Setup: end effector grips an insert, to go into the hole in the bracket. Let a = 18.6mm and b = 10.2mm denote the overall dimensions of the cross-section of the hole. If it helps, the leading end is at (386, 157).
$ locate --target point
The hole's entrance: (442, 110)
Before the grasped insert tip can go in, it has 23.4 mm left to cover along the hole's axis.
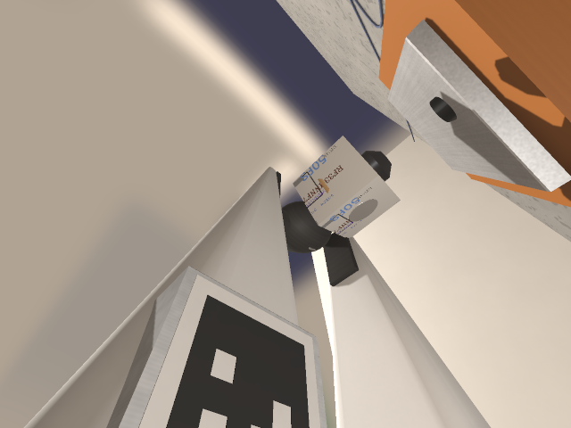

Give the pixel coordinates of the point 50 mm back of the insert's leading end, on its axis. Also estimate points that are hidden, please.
(294, 235)

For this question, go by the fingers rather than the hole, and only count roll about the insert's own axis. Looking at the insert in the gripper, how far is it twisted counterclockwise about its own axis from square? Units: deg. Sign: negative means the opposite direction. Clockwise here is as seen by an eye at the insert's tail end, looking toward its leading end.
-29

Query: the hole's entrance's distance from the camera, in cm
11.1 cm

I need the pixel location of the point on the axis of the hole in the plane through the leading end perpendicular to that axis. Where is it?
(386, 157)

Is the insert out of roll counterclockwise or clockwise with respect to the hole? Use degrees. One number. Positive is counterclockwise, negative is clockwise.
34

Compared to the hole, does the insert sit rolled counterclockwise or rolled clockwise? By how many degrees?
Counterclockwise, 34°

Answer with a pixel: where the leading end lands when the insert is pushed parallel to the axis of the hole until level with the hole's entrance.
(441, 111)

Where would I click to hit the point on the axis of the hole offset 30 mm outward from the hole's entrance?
(372, 169)

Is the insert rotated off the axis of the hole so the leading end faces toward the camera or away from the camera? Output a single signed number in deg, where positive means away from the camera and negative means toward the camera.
3

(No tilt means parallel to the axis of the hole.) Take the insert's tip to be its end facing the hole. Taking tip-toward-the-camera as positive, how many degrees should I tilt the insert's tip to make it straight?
3 degrees

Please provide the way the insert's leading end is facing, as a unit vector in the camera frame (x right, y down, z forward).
[0.70, -0.63, -0.34]

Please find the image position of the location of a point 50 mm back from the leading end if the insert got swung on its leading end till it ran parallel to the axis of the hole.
(295, 233)
